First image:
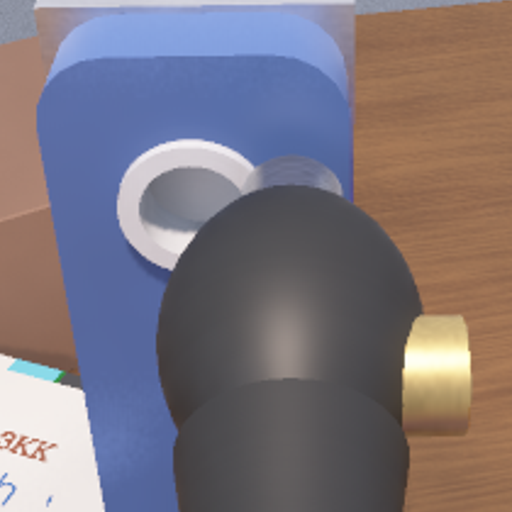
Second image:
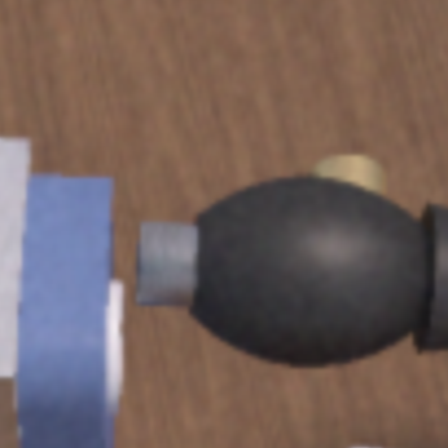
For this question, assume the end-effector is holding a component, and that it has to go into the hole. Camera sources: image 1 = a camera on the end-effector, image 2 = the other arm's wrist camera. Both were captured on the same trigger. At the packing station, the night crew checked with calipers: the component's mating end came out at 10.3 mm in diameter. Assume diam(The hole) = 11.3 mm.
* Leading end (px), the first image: (292, 195)
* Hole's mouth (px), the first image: (193, 212)
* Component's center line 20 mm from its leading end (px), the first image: (291, 329)
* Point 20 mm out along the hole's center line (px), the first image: (177, 336)
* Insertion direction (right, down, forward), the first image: [-0.01, -0.60, 0.80]
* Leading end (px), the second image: (137, 263)
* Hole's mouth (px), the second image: (120, 348)
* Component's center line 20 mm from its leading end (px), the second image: (299, 271)
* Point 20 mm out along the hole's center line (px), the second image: (284, 352)
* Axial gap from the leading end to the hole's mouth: 1.8 mm
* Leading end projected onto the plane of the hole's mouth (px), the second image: (122, 262)
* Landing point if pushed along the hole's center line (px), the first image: (292, 185)

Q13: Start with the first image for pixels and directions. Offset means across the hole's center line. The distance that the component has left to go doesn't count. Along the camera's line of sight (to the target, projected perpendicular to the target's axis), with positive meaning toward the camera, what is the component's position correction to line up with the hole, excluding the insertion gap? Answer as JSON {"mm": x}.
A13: {"mm": -4.2}

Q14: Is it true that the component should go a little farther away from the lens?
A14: Yes

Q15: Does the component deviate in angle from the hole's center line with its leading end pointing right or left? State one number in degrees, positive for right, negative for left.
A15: 0

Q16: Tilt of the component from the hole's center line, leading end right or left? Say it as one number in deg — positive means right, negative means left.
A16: 0

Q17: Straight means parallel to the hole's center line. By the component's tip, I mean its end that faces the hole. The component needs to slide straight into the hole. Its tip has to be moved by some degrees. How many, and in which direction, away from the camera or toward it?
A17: 3 degrees, away from the camera.

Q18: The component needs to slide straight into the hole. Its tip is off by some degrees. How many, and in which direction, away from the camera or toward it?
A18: 3 degrees, toward the camera.

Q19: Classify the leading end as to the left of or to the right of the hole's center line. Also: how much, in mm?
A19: Right, 9.9 mm

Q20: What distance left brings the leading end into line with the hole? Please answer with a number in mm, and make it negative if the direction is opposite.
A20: 9.9
